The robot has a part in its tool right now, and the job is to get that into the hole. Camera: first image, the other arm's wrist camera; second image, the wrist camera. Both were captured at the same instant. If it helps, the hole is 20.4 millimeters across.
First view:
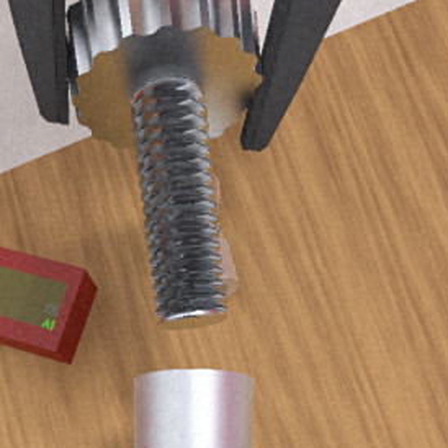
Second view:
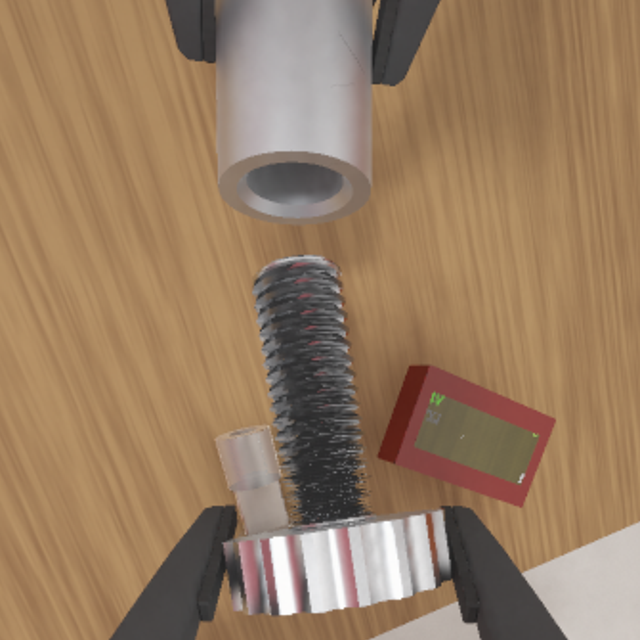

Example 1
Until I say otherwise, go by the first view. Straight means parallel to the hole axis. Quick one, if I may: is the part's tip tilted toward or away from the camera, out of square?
Away

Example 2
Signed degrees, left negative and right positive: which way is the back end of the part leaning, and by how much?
-7°

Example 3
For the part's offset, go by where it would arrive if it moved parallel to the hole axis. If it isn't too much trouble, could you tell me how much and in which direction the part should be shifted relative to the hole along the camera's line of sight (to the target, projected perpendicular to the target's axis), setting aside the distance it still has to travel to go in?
2.1 mm toward the camera
